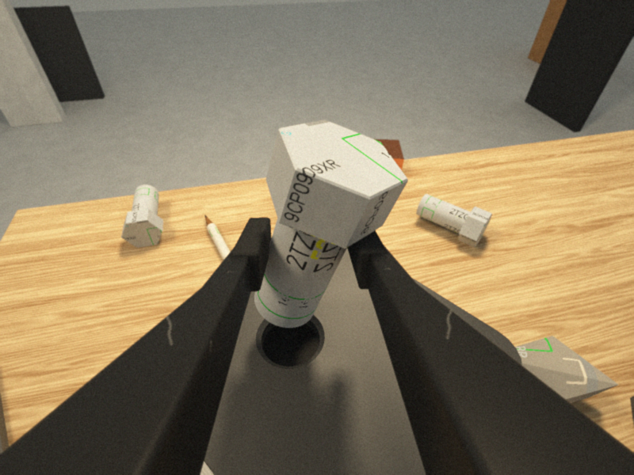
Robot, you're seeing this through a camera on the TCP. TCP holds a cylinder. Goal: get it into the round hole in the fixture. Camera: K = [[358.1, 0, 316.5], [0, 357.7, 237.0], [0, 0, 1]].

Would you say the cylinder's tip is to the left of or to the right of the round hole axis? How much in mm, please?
left, 1.0 mm
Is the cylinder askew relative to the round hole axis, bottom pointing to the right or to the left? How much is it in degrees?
left, 16°
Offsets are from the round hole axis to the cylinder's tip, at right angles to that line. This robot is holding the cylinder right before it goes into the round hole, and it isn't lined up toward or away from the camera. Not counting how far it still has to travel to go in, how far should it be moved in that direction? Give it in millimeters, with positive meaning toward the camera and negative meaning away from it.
+4.8 mm
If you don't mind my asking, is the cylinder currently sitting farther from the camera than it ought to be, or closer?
farther
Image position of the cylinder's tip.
[285, 300]
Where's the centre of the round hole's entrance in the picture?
[290, 336]
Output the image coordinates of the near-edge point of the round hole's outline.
[292, 363]
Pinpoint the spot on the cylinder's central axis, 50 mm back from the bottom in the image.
[325, 201]
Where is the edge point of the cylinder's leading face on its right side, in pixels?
[314, 302]
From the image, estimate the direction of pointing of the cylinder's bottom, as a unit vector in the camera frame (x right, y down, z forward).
[-0.29, 0.71, 0.64]
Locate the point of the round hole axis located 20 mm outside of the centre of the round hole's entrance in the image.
[288, 307]
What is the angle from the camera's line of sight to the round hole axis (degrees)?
31°
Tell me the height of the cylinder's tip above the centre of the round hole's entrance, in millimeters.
18.0 mm
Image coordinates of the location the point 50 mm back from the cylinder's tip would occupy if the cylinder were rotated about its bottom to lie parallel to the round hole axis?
[277, 197]
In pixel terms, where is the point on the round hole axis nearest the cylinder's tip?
[288, 310]
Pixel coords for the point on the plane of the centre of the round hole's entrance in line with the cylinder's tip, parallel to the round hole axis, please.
[287, 326]
